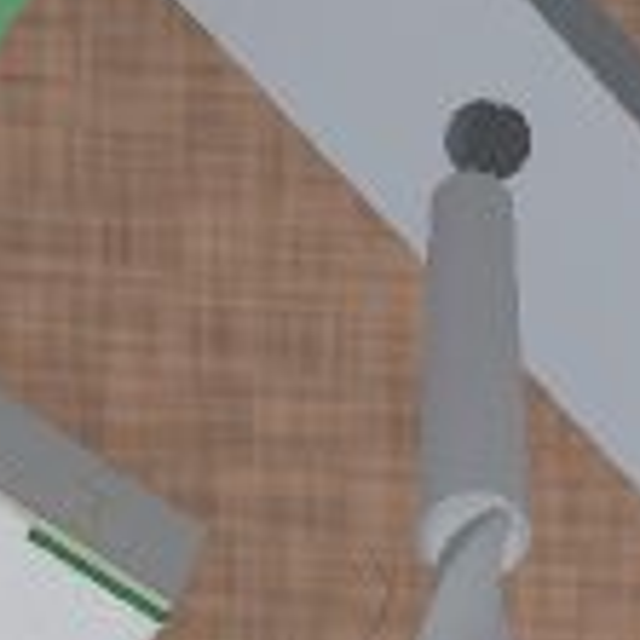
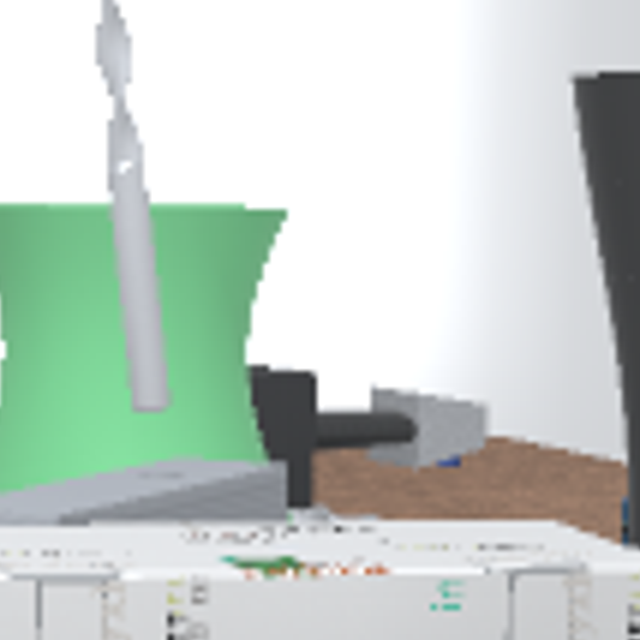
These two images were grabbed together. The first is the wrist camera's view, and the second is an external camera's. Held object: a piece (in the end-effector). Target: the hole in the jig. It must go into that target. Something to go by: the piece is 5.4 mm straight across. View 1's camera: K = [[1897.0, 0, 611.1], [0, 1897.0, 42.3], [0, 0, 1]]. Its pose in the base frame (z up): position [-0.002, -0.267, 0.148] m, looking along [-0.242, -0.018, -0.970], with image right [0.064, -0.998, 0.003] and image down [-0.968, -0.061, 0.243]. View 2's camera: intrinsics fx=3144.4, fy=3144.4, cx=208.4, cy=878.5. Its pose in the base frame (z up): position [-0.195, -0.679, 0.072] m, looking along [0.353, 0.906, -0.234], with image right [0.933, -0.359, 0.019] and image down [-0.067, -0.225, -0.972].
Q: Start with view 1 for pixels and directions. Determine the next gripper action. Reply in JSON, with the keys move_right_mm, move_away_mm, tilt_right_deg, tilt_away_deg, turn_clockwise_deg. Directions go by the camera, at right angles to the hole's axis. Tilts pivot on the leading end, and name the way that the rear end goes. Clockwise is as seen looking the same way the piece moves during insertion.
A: {"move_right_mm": 0.2, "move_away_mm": -1.5, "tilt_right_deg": -6, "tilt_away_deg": -8, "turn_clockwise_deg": 0}
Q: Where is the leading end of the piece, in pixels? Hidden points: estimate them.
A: (471, 204)
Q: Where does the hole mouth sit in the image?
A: (488, 140)
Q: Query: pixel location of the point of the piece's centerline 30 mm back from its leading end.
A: (473, 488)
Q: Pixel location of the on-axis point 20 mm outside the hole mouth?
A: (467, 240)
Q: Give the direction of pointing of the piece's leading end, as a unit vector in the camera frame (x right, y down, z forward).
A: [-0.07, -0.39, 0.92]
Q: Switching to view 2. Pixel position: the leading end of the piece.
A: (151, 409)
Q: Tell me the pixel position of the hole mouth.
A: (161, 476)
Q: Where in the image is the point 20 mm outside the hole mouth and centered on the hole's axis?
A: (163, 333)
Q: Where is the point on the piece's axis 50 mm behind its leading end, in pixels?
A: (113, 45)
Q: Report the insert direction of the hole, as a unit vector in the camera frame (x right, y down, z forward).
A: [-0.02, 0.97, 0.23]
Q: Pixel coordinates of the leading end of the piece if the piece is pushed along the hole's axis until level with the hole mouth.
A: (150, 476)
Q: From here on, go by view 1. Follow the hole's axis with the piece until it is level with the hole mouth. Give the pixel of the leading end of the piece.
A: (480, 160)
